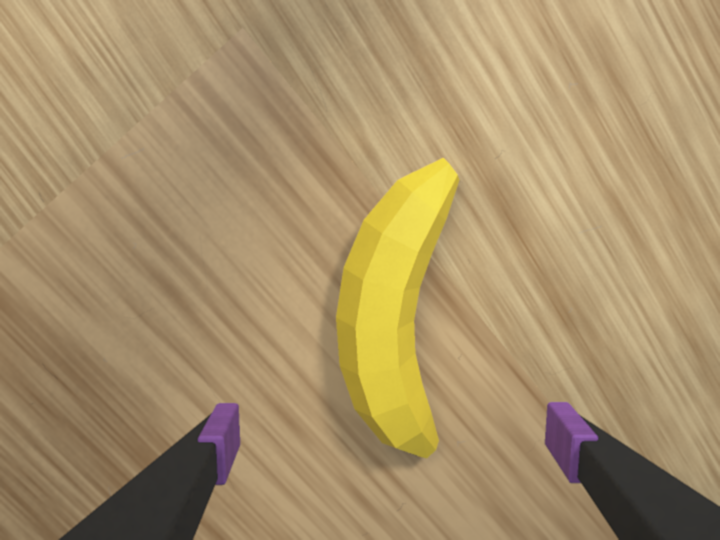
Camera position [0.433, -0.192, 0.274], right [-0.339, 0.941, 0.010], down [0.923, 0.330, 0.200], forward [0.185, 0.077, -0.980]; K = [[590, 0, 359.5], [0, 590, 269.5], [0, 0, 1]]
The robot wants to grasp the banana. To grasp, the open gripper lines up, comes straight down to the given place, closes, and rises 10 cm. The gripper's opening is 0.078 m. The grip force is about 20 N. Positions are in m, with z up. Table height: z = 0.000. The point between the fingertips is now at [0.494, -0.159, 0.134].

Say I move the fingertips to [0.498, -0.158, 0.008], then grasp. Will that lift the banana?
Yes.

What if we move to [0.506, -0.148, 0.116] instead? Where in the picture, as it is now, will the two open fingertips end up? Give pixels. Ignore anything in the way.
[276, 443] and [544, 442]

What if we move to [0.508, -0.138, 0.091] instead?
[313, 421] and [546, 421]

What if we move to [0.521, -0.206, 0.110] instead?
[77, 418] and [339, 417]

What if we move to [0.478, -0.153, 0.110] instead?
[291, 343] and [558, 342]
